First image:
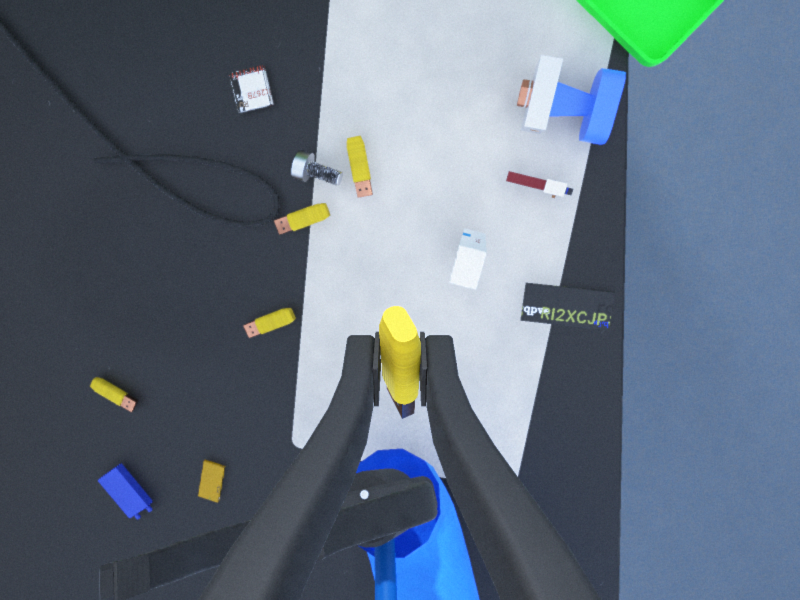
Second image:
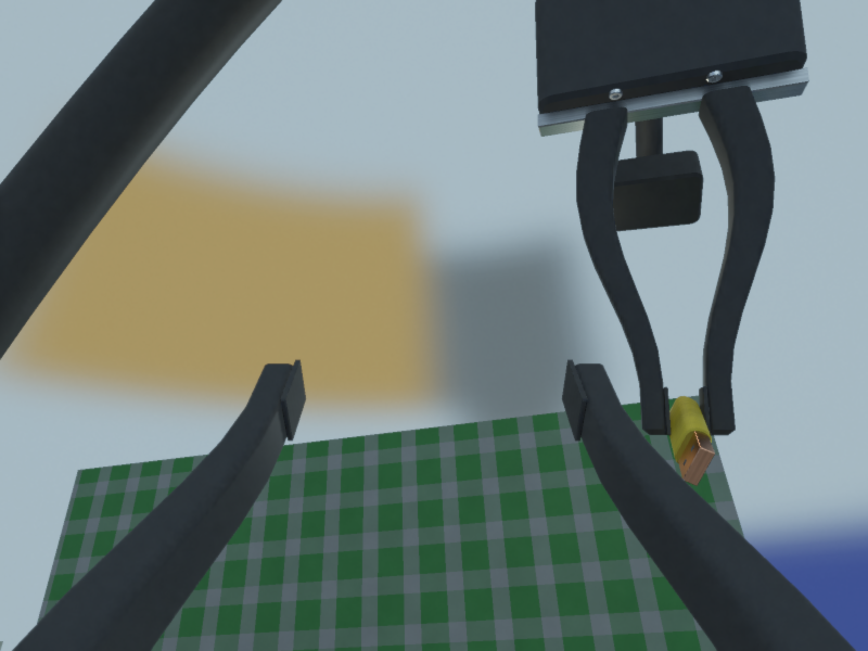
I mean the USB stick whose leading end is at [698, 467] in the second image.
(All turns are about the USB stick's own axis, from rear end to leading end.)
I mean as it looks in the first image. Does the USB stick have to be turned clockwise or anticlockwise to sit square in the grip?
clockwise
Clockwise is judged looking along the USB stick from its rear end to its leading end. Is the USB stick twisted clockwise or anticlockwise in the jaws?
anticlockwise
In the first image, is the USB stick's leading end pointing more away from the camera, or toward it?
away
